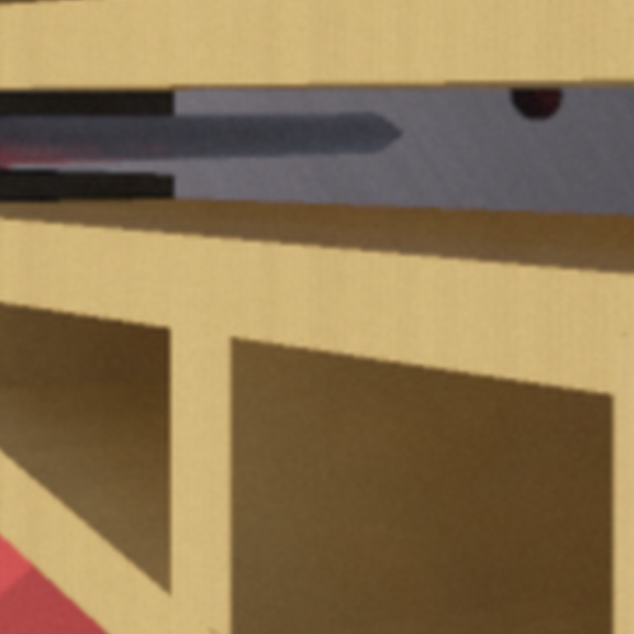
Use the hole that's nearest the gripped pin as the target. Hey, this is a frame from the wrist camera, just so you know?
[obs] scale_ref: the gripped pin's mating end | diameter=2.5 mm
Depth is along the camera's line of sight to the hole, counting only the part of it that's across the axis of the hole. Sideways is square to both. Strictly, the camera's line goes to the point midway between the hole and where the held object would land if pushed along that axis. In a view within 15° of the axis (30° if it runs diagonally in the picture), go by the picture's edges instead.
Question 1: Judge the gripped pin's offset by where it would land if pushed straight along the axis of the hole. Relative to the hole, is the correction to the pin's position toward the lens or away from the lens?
Toward the lens
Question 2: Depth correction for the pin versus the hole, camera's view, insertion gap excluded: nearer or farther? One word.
nearer
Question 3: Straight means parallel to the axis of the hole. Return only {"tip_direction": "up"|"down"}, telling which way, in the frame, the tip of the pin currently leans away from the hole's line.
{"tip_direction": "down"}
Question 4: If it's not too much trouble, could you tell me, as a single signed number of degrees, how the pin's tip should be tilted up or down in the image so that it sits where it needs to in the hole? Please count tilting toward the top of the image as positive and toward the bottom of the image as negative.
+10.7°
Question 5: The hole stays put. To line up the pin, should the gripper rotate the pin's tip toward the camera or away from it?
Rotate the tip 5.4° away from the camera.
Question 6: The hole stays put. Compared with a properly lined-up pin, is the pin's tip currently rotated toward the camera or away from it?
The tip is rotated 5.4° toward the camera.
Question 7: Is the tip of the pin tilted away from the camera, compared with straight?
No
